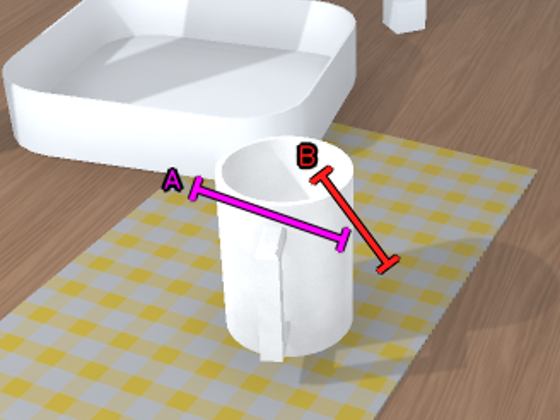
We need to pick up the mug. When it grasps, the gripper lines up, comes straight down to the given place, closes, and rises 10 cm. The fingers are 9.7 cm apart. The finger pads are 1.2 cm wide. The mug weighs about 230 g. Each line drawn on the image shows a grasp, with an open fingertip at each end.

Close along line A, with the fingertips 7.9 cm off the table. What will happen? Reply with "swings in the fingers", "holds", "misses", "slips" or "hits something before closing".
holds
